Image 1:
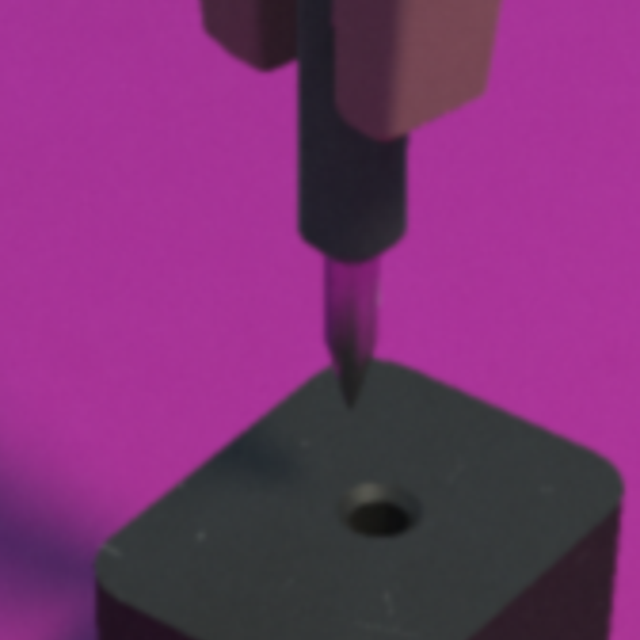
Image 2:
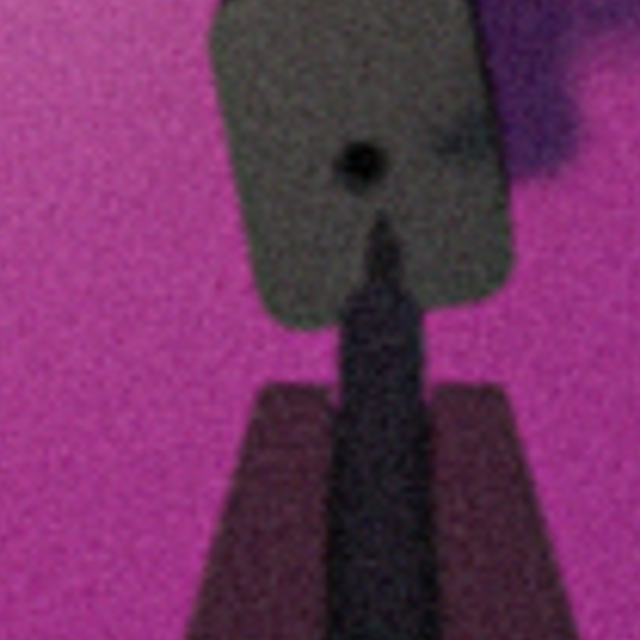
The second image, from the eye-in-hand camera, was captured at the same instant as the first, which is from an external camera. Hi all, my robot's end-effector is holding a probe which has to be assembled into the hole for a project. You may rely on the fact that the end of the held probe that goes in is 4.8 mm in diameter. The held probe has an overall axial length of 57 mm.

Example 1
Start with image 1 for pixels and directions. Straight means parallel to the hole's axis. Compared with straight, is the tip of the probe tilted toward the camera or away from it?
The tip is tilted 2.2° toward the camera.

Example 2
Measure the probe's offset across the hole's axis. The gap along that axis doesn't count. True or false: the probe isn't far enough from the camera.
False

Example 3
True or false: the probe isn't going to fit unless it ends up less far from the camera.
True

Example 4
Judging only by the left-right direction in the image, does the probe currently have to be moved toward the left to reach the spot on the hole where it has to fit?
No
